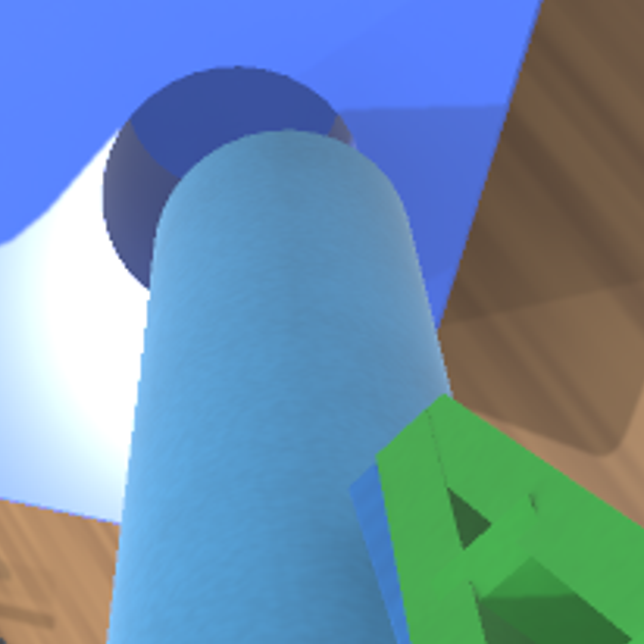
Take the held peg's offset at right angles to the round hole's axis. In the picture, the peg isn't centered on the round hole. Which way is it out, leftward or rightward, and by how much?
Rightward, 4.1 mm
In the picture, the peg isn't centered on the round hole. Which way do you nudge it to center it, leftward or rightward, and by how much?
Leftward, 4.1 mm
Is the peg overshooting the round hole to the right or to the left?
right
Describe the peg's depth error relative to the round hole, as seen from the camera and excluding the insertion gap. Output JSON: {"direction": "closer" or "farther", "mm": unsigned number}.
{"direction": "farther", "mm": 3.5}
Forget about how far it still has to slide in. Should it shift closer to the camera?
Yes
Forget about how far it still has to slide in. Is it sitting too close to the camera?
No
